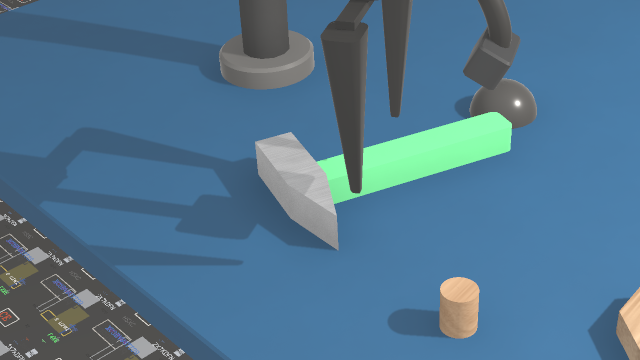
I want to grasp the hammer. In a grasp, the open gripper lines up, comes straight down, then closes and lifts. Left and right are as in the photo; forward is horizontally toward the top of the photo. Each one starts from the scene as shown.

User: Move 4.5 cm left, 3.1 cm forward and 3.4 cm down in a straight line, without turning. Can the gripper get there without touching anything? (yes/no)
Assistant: yes

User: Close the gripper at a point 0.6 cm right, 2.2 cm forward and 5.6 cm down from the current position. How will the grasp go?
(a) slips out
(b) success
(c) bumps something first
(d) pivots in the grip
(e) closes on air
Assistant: c
